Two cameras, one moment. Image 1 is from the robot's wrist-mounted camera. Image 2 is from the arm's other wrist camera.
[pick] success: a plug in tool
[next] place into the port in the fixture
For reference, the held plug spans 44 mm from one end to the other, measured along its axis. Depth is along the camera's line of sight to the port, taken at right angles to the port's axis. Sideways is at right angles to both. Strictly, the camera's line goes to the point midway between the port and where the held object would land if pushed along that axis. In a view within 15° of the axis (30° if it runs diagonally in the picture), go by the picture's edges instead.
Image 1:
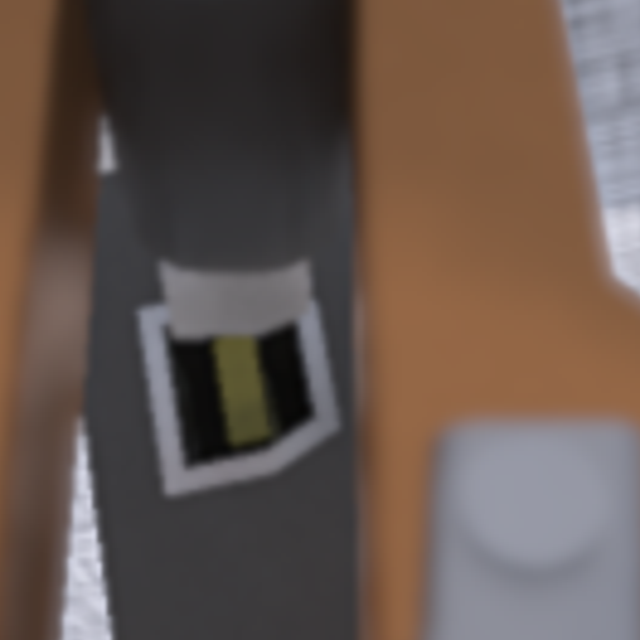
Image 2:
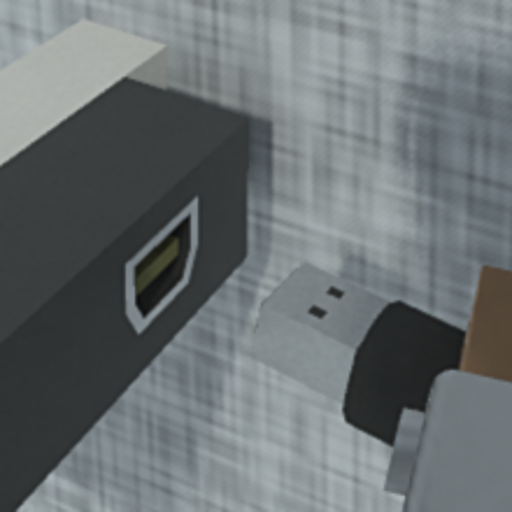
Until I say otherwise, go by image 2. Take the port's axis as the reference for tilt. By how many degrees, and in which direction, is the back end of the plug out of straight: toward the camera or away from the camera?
3.6°, away from the camera
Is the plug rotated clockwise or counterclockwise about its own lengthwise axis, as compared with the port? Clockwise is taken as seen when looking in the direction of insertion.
Clockwise
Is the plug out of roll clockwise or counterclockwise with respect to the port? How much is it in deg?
Clockwise, 10.4°
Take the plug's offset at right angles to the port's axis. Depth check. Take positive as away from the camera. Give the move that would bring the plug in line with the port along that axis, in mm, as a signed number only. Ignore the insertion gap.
-2.8
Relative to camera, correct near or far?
Near
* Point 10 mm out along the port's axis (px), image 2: (238, 298)
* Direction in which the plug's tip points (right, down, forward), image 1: [-0.01, 0.55, 0.84]
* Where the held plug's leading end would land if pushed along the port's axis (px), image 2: (175, 272)
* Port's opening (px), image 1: (239, 382)
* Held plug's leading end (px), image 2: (275, 311)
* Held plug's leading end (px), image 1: (242, 264)
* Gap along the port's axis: 13.4 mm
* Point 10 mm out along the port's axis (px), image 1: (218, 326)
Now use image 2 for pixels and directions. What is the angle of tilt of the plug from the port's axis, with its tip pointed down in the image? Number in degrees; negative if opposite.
-3.6
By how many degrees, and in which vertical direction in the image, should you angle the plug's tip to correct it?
3.6° down
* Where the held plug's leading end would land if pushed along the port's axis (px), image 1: (268, 343)
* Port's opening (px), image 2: (163, 268)
